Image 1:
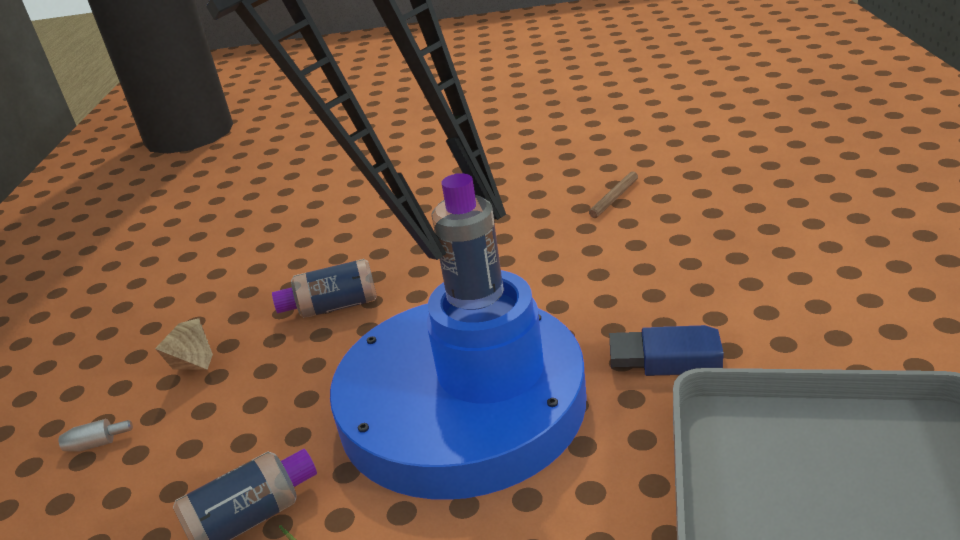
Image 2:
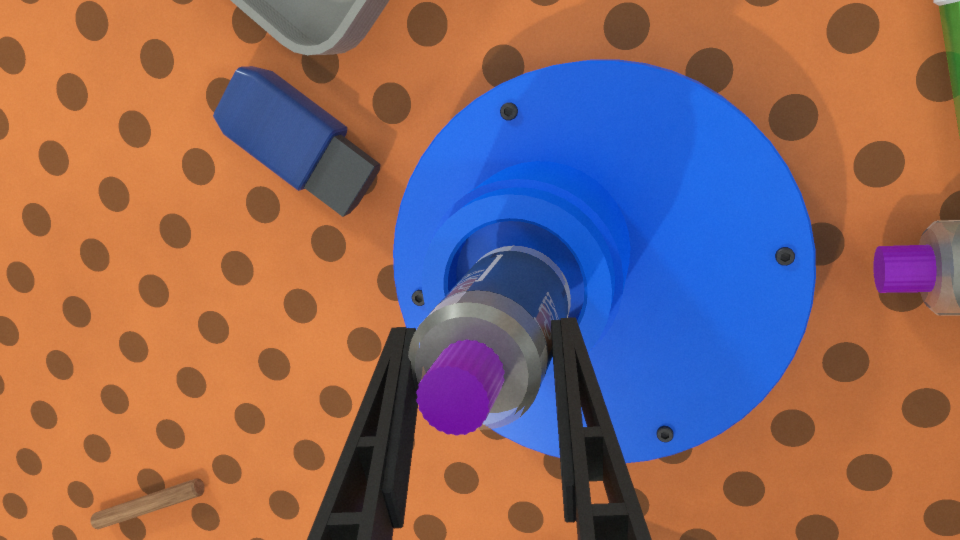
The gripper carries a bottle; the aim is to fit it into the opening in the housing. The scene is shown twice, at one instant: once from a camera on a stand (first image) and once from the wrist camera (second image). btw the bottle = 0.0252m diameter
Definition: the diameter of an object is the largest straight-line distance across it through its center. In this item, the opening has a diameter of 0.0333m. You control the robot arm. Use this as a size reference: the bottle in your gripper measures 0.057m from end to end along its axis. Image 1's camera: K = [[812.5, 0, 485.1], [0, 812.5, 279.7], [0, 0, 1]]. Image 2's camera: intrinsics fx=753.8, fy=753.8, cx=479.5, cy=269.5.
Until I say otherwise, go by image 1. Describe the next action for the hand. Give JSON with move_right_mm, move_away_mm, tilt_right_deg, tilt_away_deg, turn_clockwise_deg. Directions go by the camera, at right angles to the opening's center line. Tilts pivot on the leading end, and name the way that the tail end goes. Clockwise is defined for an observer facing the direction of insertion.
{"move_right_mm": 1.6, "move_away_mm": 0.1, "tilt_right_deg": 0, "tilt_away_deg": 0, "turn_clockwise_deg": 0}
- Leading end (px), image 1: (475, 295)
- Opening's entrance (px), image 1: (479, 298)
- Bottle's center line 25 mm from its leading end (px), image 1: (467, 247)
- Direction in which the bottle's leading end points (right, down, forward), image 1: [0.12, 0.82, 0.55]
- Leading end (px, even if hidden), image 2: (518, 295)
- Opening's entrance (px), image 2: (513, 290)
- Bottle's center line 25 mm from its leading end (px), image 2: (495, 333)
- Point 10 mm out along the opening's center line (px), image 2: (505, 303)
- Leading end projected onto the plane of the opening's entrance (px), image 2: (520, 292)
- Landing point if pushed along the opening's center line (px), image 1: (475, 299)
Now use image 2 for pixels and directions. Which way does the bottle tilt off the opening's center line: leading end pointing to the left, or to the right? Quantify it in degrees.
Left, 0.1 degrees
